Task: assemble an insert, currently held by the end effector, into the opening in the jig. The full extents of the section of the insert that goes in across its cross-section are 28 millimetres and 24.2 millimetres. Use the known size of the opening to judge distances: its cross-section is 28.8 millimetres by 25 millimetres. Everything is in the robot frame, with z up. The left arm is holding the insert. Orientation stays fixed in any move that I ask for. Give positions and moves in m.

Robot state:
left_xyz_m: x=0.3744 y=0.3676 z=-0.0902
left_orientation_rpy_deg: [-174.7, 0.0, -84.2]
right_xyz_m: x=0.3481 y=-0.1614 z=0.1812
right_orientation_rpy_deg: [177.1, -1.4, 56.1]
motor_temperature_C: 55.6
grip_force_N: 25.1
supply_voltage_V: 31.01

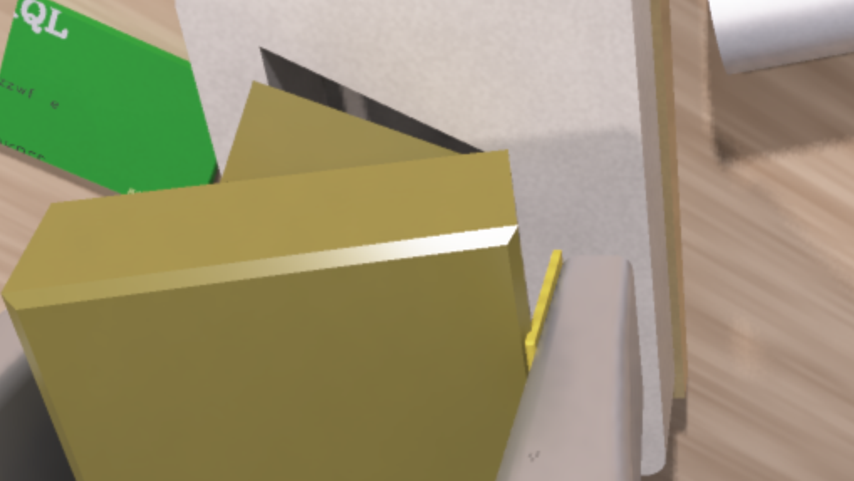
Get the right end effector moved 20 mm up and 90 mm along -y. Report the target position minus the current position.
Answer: x=0.0000 y=-0.0900 z=0.0200
